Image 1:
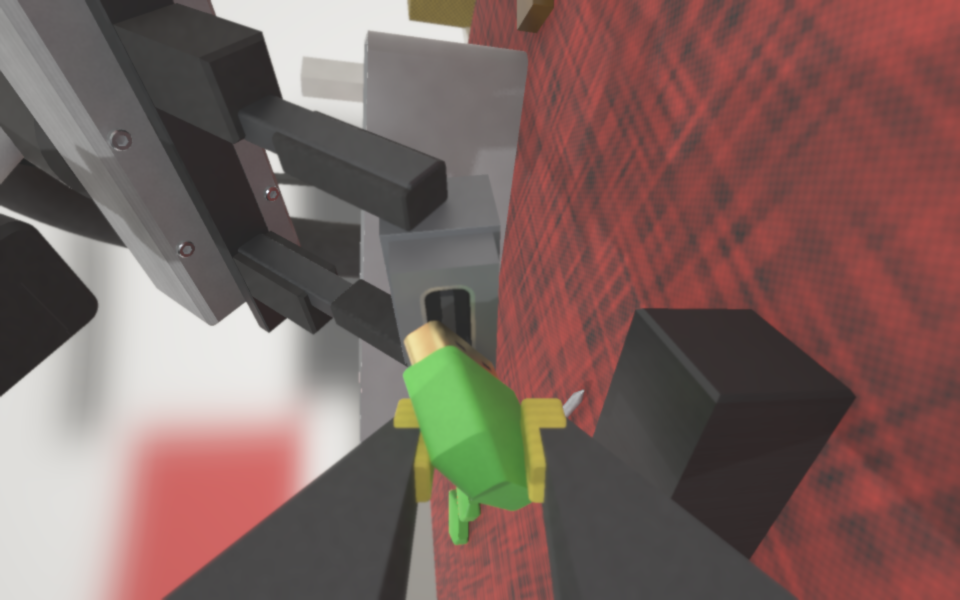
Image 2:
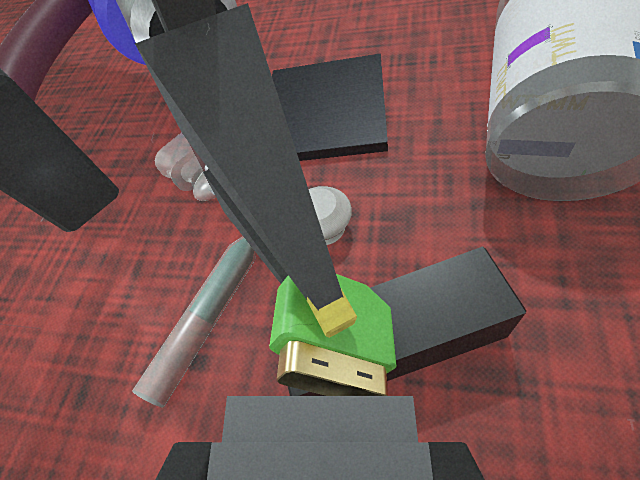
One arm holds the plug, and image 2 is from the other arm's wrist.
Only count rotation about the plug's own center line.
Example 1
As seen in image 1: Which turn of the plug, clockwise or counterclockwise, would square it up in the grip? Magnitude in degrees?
clockwise, 27.5 deg
